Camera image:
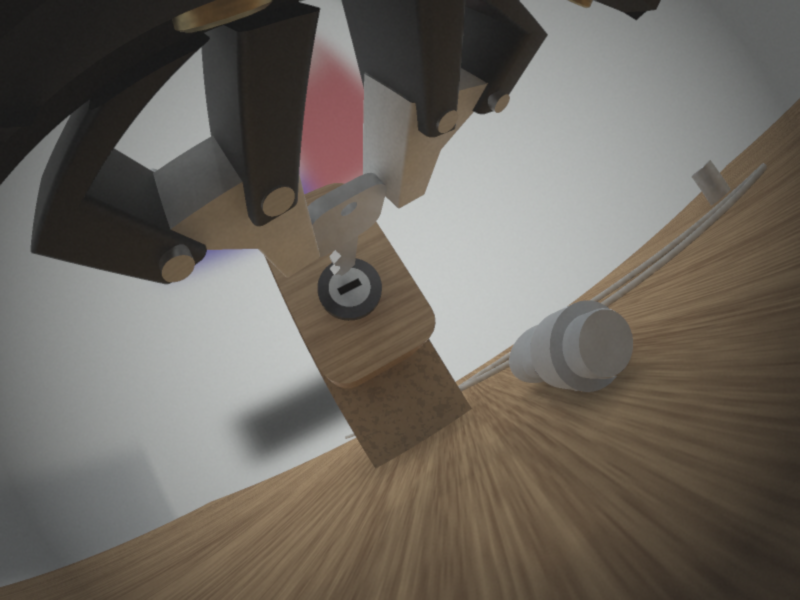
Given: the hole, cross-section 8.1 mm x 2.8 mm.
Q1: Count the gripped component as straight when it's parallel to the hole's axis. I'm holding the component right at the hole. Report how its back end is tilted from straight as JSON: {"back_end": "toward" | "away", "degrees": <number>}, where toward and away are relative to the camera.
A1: {"back_end": "toward", "degrees": 4}
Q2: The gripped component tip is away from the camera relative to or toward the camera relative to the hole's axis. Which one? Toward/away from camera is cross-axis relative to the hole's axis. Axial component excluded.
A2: away
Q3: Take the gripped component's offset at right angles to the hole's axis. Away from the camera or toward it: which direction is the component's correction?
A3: Toward the camera.
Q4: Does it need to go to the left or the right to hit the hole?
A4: right
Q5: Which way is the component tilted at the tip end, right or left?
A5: Left
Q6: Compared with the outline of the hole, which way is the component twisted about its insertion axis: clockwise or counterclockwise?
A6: It's twisted counterclockwise.
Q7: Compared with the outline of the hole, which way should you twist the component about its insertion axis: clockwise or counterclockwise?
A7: Twist it clockwise.
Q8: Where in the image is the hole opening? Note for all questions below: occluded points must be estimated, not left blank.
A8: (349, 286)
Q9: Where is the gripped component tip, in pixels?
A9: (342, 271)
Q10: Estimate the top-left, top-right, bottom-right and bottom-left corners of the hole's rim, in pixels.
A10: (336, 288), (358, 277), (362, 284), (340, 295)
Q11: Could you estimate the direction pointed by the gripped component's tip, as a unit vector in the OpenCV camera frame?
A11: [-0.18, 0.26, 0.95]
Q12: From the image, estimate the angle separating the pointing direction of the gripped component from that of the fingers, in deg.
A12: 8°
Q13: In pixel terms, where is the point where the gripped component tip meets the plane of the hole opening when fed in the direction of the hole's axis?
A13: (342, 277)
